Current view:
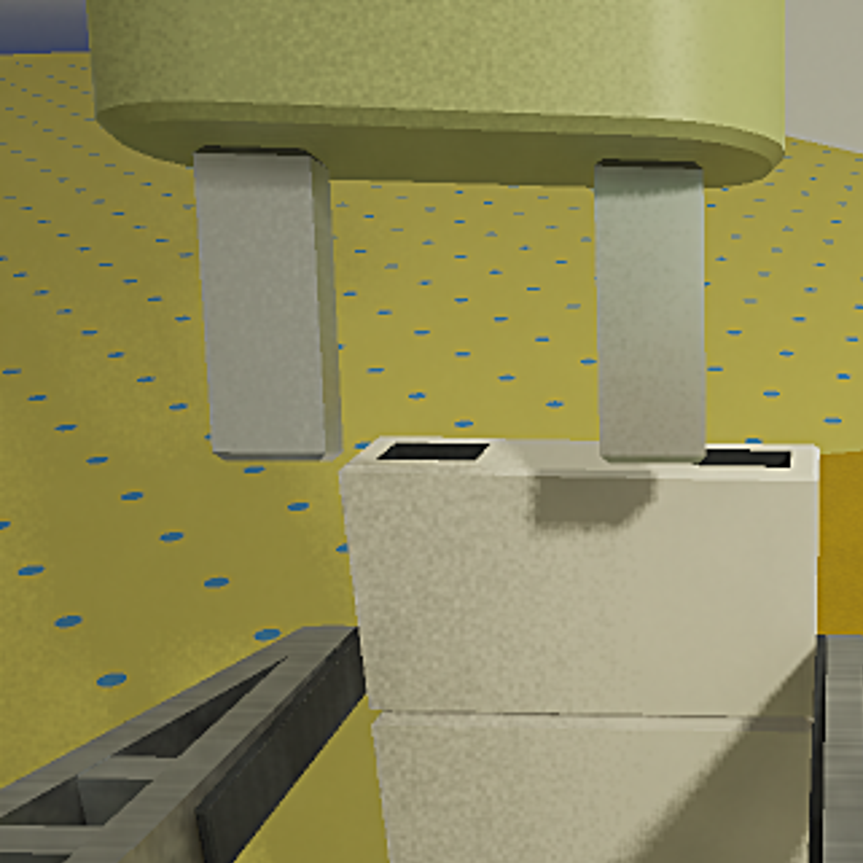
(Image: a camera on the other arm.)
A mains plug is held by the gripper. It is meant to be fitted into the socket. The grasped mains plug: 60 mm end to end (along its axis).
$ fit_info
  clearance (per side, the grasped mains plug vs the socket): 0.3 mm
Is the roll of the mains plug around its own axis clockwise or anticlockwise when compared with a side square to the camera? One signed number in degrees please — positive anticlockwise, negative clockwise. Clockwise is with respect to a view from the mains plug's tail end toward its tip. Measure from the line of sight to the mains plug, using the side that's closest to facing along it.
-9

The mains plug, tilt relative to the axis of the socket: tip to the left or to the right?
Left

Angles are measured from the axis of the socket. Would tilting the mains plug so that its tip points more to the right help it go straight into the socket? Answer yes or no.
yes

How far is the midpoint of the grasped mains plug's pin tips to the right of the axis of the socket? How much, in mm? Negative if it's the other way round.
-7.6

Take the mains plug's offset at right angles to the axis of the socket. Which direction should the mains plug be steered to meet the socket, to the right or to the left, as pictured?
It should be steered to the right.

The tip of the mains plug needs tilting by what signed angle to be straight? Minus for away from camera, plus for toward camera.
-14°

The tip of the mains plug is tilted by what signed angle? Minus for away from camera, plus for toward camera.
+14°

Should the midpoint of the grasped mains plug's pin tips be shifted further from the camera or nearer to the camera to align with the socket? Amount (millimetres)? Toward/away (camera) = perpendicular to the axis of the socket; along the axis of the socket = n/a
Further, 13.3 mm

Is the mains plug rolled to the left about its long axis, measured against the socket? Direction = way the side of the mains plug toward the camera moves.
No

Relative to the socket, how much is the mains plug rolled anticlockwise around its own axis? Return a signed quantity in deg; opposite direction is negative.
6
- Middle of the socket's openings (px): (589, 454)
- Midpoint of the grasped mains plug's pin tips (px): (470, 461)
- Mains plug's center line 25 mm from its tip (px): (454, 23)
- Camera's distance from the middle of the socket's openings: 9.9 cm
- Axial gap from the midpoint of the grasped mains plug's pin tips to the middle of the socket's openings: 3.5 mm
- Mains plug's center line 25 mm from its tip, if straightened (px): (428, 4)
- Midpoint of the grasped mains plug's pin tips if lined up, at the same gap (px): (586, 407)
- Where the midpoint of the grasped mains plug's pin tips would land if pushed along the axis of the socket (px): (475, 516)
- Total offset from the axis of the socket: 15.4 mm
